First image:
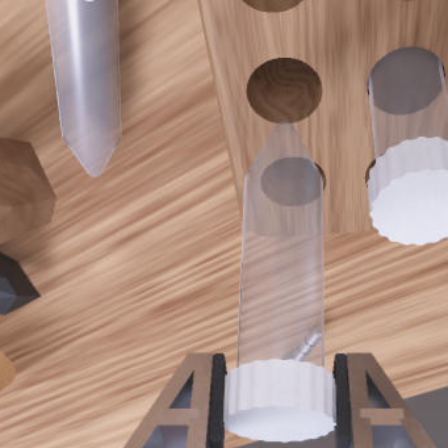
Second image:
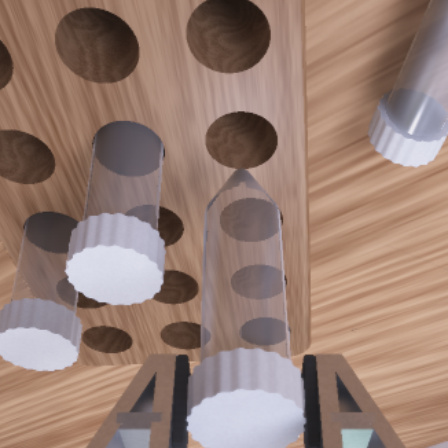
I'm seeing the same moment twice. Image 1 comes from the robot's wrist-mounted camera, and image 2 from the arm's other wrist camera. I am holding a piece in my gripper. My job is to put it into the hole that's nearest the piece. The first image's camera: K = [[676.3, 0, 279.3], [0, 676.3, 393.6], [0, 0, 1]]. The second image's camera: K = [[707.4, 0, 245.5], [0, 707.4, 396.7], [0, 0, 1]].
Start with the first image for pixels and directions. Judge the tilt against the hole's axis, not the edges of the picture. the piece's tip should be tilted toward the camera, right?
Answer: no
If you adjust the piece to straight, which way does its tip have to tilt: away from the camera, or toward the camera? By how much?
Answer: Away from the camera, 8 degrees
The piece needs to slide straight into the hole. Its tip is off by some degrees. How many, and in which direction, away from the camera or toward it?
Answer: 8 degrees, toward the camera.
